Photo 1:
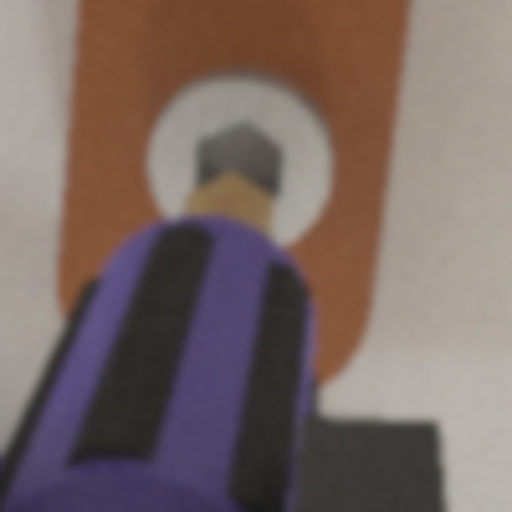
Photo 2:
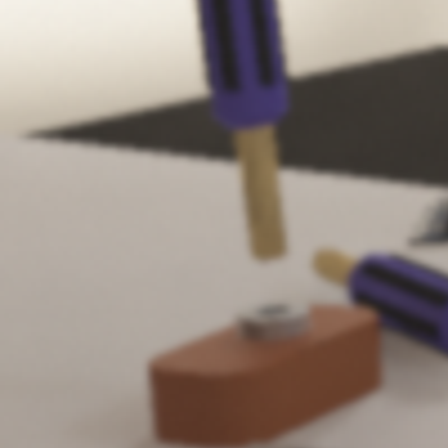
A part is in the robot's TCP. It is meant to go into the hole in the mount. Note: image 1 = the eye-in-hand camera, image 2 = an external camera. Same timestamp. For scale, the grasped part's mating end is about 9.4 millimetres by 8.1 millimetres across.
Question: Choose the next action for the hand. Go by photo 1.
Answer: Tilt the part's rear end 3° away from the viewer, pivoting on its tip. Turn it 4° clockwise, as seen from its rear end. Shift the part 1 mm toward the viewer. Then push it straight in.
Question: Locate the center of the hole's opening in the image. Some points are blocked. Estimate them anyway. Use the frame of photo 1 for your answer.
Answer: (239,168)
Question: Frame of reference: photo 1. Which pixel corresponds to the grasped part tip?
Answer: (230,218)
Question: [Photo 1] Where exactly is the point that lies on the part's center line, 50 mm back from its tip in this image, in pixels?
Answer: (189,372)
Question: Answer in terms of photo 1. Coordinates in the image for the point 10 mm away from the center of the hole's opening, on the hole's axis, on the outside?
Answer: (231,195)
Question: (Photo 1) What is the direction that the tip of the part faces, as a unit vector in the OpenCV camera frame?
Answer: [0.09, -0.28, 0.95]
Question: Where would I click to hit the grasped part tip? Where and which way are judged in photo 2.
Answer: (269,257)
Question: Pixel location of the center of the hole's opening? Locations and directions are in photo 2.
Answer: (272,310)
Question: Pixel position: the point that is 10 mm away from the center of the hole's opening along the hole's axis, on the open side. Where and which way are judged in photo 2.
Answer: (268,271)
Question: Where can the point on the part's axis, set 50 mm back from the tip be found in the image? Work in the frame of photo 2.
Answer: (244,58)
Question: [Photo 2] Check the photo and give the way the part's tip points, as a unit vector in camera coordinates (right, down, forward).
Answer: [0.11, 0.94, 0.31]
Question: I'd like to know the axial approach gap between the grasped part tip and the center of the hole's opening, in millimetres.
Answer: 13 mm
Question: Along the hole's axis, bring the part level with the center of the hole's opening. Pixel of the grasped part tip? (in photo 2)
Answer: (274,309)
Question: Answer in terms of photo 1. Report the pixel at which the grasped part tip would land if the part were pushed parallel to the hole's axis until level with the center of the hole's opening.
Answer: (240,182)
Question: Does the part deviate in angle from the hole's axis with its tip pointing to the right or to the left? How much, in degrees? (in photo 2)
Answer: right, 2°
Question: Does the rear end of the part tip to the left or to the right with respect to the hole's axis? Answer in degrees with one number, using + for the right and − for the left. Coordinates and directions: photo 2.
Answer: -2
